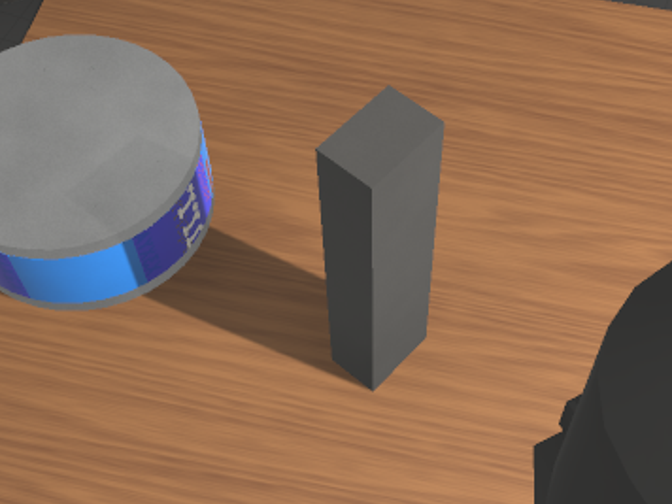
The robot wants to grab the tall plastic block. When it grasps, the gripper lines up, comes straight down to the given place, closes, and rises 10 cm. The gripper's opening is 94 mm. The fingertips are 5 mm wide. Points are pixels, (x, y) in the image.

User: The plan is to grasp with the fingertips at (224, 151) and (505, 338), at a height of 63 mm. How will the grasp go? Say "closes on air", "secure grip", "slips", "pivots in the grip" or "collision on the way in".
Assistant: secure grip
